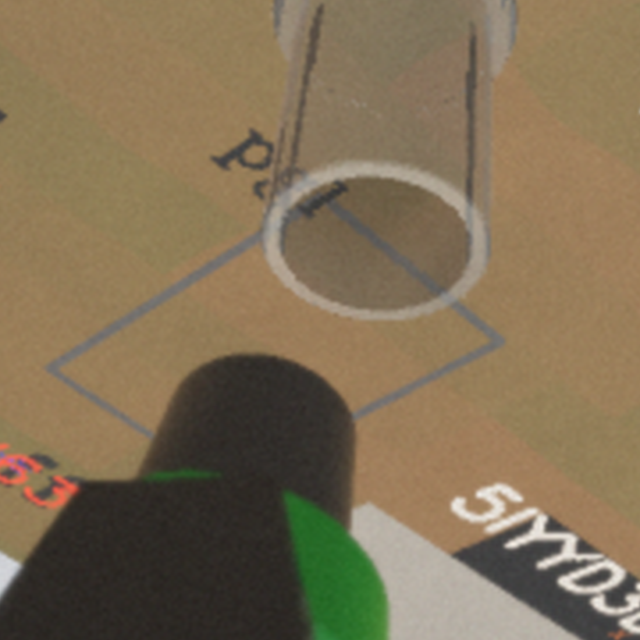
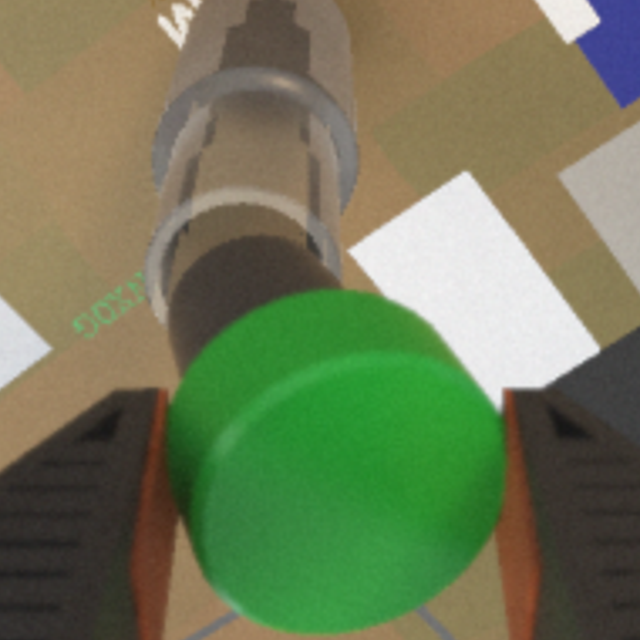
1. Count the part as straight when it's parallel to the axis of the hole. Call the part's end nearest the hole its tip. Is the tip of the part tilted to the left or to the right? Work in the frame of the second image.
The tip is tilted to the left.
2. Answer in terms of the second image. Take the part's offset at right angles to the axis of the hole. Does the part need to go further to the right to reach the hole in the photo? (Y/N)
N
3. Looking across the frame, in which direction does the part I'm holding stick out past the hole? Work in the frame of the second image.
To the right.
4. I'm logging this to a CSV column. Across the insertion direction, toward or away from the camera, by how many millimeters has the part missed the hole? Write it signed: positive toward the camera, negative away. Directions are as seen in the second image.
10
